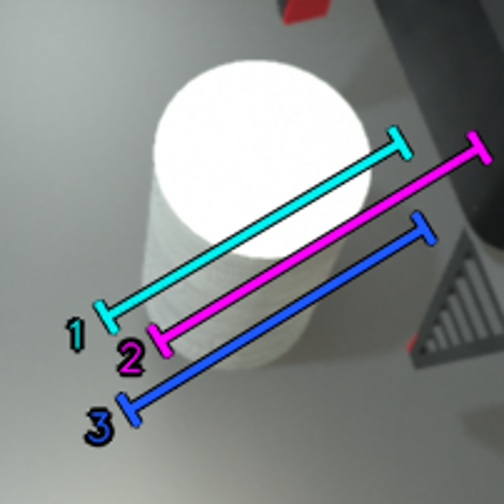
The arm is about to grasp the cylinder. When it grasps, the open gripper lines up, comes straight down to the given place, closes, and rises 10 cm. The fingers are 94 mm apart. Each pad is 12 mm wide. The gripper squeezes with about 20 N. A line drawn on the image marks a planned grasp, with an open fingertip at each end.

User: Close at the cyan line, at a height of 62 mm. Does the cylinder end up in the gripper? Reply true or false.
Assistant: true
